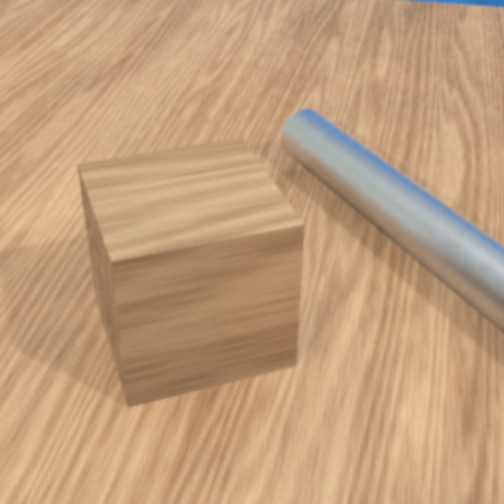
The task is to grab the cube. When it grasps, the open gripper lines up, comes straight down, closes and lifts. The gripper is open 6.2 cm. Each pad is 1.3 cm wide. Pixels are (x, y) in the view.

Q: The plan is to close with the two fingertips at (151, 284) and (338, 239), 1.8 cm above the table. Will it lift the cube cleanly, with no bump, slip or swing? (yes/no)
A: no
